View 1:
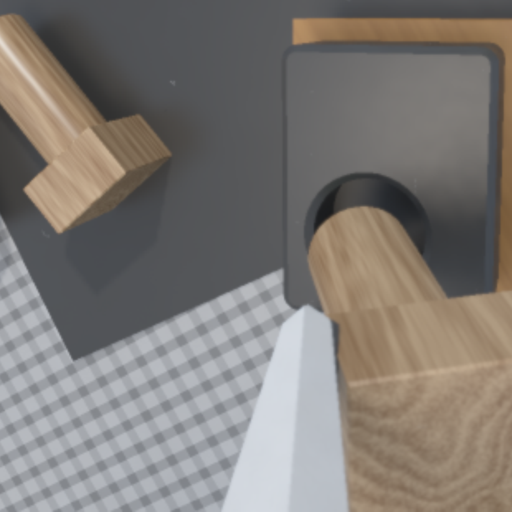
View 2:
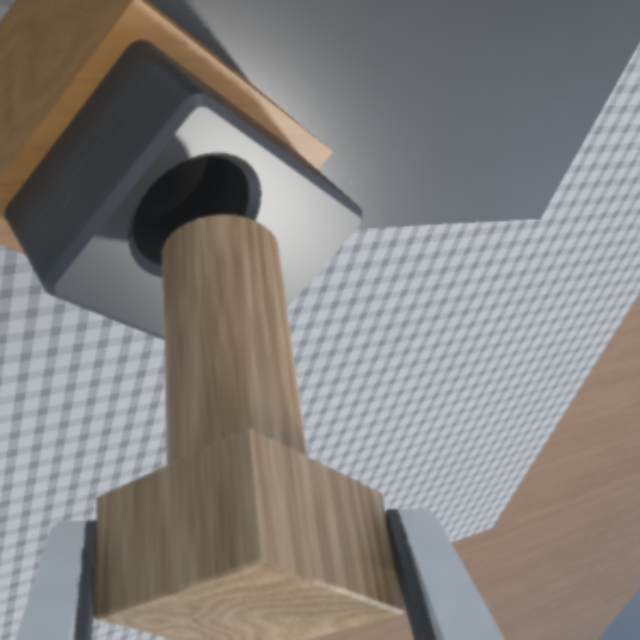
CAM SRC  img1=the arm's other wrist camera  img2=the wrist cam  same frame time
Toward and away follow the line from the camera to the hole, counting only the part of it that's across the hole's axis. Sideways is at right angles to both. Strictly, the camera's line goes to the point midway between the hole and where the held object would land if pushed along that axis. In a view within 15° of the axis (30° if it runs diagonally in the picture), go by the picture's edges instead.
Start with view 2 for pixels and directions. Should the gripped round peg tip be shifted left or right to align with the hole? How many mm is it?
right, 0.5 mm

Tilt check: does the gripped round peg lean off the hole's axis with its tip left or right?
right
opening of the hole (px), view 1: (366, 236)
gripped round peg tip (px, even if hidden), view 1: (358, 252)
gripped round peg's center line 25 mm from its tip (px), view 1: (383, 305)
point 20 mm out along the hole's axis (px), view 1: (347, 260)
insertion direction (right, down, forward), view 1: [0.23, -0.12, 0.96]
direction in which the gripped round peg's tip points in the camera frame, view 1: [-0.21, -0.29, 0.94]
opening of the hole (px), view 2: (196, 218)
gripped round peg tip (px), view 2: (219, 249)
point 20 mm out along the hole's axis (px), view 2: (242, 272)
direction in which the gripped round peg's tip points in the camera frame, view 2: [-0.01, -0.76, 0.65]
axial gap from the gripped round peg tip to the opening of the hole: 11.6 mm
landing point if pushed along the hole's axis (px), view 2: (194, 219)
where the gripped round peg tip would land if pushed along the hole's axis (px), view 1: (368, 238)
